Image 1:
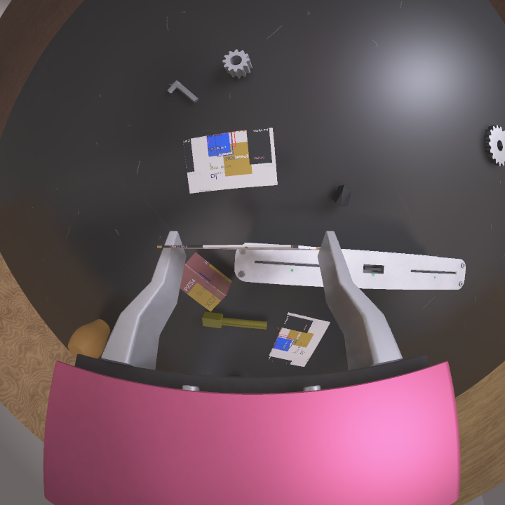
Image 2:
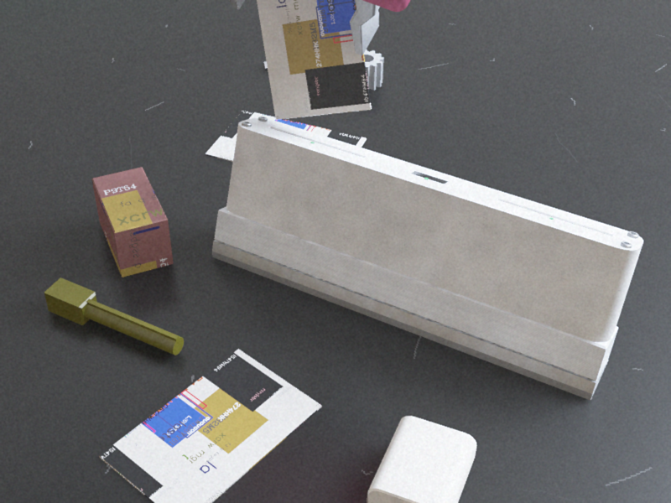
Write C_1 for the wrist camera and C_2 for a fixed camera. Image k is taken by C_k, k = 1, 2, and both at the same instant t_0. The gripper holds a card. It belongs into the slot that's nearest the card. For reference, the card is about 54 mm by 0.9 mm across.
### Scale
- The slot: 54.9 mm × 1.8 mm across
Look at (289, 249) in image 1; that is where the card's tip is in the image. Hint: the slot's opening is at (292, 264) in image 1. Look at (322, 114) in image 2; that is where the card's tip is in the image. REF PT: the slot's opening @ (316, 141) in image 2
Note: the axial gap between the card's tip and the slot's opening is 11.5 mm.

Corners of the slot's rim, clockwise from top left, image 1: (255, 260), (329, 265), (328, 267), (255, 263)
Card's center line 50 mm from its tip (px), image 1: (257, 248)
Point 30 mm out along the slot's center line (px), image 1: (296, 268)
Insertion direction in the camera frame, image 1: [0.10, -0.03, 0.99]
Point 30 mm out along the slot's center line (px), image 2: (326, 84)
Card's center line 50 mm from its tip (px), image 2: (307, 16)
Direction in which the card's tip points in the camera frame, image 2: [0.14, 0.96, 0.23]
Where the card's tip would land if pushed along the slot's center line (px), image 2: (318, 135)
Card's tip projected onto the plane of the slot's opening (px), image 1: (288, 248)
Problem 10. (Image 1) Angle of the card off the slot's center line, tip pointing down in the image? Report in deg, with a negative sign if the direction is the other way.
2
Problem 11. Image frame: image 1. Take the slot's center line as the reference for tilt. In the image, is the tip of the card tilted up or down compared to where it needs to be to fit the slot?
down
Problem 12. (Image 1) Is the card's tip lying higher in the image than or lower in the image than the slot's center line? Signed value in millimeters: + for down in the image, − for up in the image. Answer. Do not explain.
-11
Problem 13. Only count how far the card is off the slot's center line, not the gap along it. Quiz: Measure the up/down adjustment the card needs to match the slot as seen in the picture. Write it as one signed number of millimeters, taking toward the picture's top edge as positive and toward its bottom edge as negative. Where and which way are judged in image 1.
-11 mm
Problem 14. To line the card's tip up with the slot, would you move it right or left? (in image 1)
Right
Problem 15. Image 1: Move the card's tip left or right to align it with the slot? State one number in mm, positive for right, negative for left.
3
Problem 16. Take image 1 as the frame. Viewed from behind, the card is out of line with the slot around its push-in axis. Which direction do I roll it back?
Clockwise
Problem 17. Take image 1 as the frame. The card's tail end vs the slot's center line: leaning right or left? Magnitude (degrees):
Left, 21°
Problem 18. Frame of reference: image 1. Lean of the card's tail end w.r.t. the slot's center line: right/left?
Left
